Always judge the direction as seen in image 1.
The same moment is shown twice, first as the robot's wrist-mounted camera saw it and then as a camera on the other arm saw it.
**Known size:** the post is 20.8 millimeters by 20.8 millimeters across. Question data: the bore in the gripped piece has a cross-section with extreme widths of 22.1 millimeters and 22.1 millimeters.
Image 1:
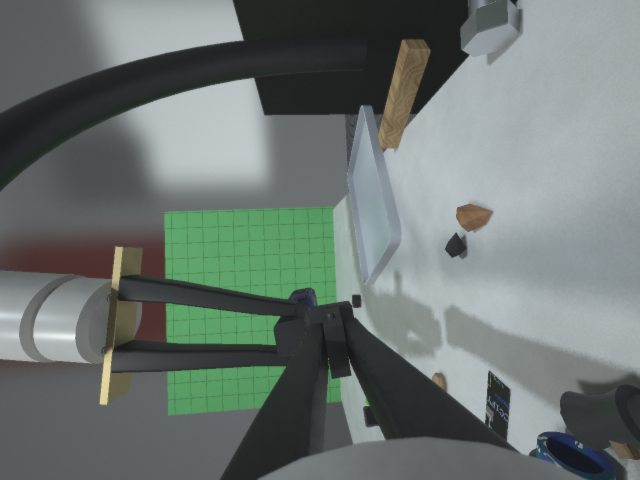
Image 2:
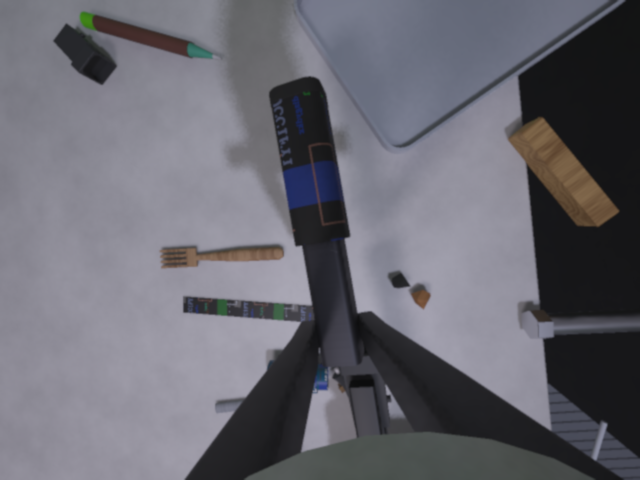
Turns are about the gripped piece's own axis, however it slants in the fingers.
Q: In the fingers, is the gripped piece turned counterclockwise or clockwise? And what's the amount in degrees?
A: 0°
